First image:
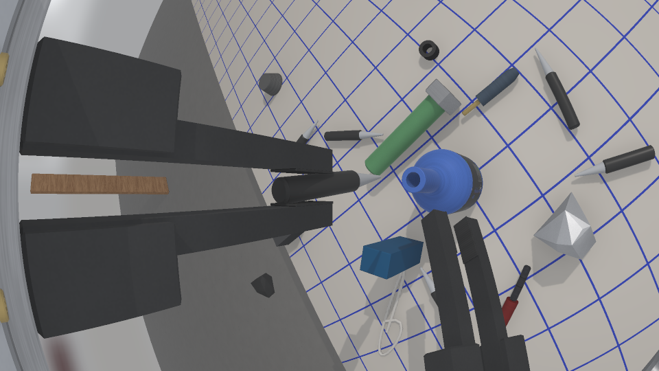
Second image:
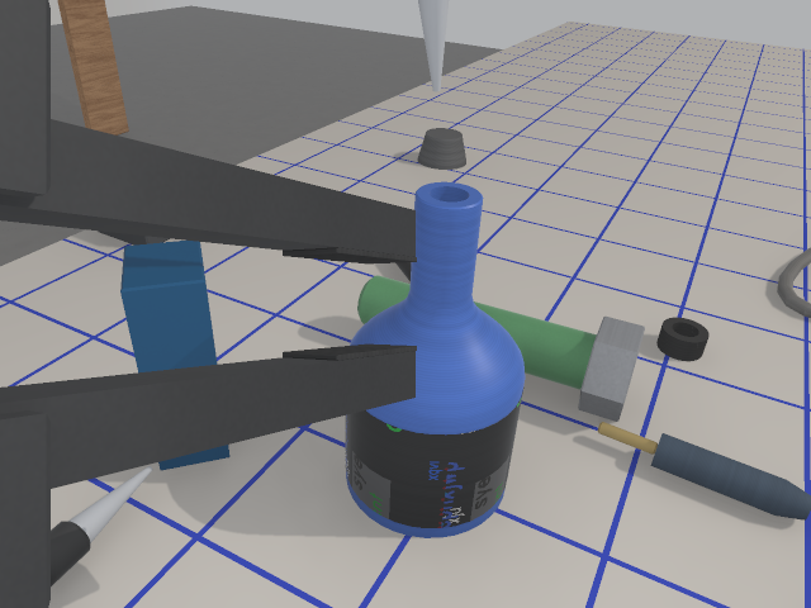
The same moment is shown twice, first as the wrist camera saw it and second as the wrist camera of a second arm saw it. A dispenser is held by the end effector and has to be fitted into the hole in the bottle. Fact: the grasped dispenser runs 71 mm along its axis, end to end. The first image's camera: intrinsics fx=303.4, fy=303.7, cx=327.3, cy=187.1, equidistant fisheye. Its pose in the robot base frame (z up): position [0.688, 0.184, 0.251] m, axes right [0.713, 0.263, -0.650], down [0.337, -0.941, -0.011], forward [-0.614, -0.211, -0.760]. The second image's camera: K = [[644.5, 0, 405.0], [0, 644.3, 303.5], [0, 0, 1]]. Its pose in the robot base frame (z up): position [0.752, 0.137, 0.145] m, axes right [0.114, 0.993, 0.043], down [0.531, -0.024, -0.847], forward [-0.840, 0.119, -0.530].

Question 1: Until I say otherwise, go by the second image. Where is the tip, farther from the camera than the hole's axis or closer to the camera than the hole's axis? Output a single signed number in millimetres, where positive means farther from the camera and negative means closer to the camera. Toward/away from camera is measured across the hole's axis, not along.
10
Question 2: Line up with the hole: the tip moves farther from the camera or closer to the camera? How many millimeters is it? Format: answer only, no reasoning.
10 mm closer
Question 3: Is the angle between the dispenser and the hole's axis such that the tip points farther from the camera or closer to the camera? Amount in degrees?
3° farther
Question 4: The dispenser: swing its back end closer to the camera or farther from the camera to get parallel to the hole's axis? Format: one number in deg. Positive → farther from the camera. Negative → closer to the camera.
3
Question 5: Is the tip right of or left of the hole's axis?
Left
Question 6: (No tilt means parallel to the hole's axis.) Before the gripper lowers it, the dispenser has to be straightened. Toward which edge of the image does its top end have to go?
Right
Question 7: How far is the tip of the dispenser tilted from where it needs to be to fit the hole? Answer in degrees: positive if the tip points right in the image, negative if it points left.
+6°
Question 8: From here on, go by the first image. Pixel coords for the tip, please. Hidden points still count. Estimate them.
(379, 176)
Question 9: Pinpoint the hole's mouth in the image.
(413, 179)
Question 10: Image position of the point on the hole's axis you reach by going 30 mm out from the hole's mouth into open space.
(388, 177)
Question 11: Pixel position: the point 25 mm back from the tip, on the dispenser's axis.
(352, 180)
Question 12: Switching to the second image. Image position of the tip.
(436, 90)
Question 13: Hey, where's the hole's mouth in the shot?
(449, 194)
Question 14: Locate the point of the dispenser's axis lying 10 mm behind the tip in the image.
(435, 43)
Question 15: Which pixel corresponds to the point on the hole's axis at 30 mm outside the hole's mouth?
(461, 54)
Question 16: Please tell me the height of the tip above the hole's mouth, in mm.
20
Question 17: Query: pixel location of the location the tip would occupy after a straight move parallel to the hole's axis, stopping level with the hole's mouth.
(430, 177)
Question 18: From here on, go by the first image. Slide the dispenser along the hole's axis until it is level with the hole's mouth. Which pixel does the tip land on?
(396, 178)
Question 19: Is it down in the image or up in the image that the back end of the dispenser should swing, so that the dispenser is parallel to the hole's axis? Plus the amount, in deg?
6° up
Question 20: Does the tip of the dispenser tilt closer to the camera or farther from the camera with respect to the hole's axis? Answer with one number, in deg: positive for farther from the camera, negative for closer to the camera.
0
